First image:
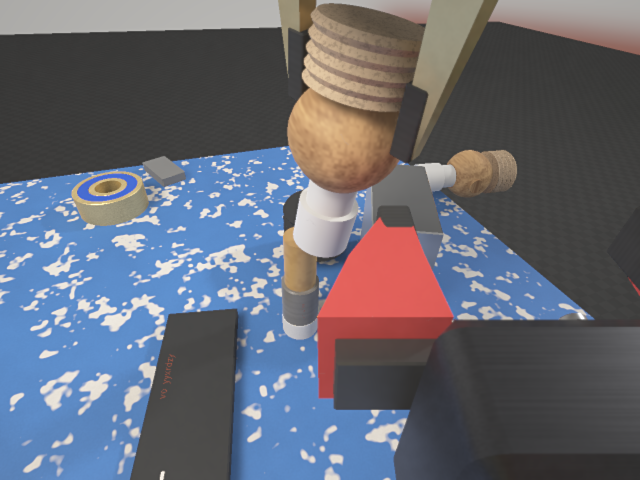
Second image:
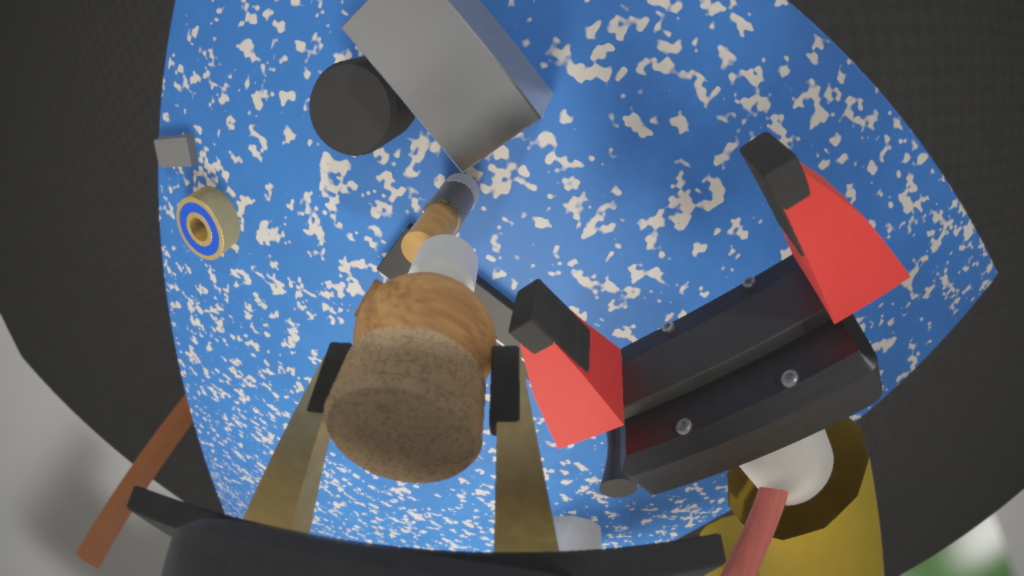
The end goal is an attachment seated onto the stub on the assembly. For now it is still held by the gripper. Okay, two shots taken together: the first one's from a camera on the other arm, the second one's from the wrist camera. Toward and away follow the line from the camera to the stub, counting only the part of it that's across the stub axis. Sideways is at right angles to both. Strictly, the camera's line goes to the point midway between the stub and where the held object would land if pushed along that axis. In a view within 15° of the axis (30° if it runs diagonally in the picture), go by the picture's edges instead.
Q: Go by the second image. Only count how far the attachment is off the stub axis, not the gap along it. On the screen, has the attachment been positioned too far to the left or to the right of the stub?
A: It has been positioned too far to the right.
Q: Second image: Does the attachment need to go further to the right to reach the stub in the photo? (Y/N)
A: N
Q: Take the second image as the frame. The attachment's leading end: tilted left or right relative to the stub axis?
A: left
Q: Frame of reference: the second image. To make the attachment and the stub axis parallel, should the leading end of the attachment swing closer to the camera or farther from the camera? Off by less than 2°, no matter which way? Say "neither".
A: closer
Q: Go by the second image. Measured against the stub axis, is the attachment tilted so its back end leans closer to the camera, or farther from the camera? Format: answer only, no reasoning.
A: closer
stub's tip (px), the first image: [300, 236]
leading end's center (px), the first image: [320, 238]
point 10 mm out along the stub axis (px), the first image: [300, 217]
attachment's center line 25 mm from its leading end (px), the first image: [333, 185]
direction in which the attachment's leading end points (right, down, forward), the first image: [-0.19, 0.73, 0.66]
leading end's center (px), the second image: [446, 263]
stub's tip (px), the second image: [419, 249]
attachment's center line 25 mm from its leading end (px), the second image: [435, 302]
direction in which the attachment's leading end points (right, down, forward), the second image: [0.00, -0.51, 0.86]
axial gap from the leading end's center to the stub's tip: 6.4 mm
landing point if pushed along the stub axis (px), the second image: [451, 253]
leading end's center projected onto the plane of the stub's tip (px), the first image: [319, 250]
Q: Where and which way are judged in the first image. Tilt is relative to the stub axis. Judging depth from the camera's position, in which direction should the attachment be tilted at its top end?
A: Away from the camera's position
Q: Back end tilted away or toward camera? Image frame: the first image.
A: toward
